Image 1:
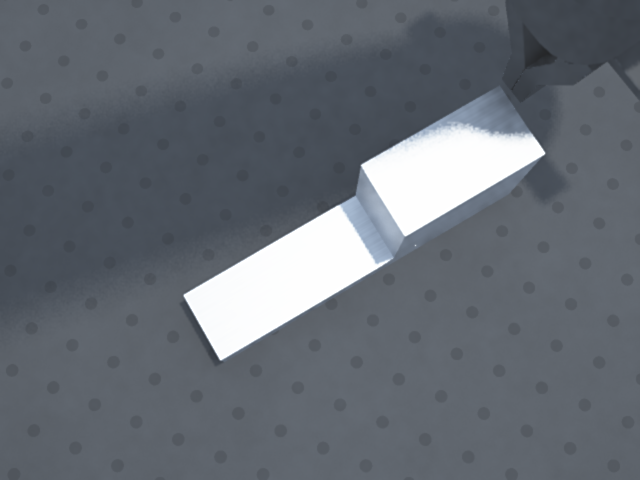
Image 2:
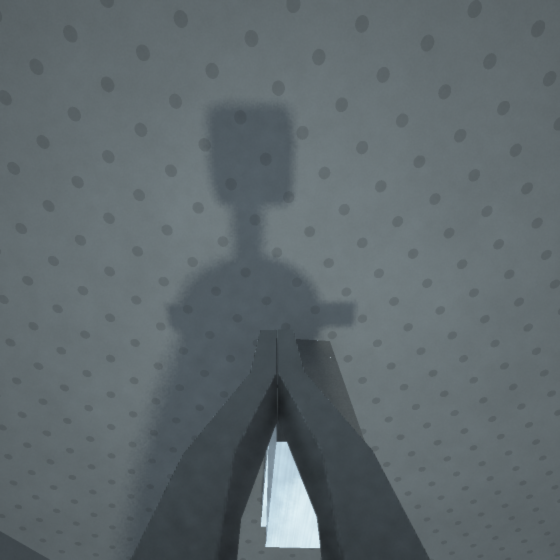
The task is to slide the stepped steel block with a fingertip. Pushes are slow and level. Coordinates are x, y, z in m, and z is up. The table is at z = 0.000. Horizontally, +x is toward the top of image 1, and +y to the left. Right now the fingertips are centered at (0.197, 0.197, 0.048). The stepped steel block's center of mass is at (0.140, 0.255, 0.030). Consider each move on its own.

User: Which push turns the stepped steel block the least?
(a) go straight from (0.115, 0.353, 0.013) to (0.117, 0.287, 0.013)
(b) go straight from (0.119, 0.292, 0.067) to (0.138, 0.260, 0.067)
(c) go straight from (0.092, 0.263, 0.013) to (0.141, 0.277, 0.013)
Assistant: (b)

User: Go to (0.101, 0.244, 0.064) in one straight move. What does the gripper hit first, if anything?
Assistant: The stepped steel block

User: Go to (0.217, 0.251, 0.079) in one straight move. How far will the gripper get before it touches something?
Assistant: All the way

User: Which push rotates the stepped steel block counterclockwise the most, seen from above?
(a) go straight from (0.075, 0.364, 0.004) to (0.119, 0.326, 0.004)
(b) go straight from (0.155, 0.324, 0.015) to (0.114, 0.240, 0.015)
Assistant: (b)

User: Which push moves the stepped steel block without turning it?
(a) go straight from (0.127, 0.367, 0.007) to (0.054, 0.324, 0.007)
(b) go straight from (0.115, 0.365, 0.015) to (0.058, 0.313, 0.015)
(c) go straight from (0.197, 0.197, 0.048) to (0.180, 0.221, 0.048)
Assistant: (c)

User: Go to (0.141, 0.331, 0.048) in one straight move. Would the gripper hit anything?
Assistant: Yes.
